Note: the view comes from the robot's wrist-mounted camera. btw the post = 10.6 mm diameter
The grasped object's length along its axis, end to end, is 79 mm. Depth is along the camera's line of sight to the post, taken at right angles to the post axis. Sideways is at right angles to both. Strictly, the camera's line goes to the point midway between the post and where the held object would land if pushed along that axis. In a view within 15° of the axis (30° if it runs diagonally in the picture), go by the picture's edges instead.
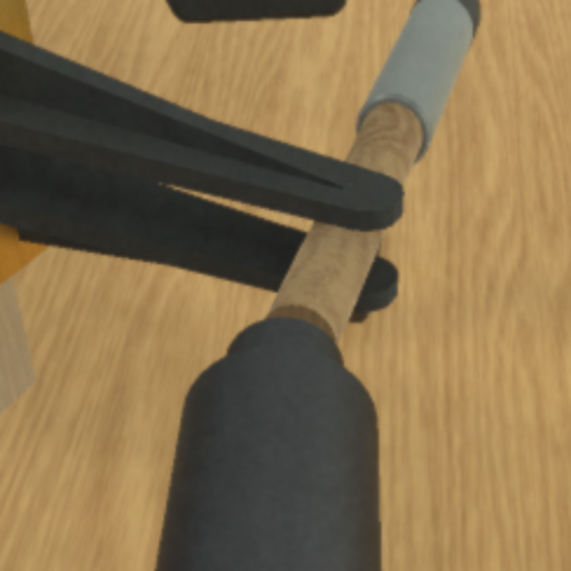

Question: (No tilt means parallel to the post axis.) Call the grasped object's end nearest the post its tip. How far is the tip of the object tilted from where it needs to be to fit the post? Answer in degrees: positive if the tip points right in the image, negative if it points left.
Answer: -12°
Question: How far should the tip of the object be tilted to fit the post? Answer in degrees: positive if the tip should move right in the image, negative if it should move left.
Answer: +12°
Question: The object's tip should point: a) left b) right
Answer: b
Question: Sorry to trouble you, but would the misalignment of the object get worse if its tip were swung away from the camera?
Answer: Yes
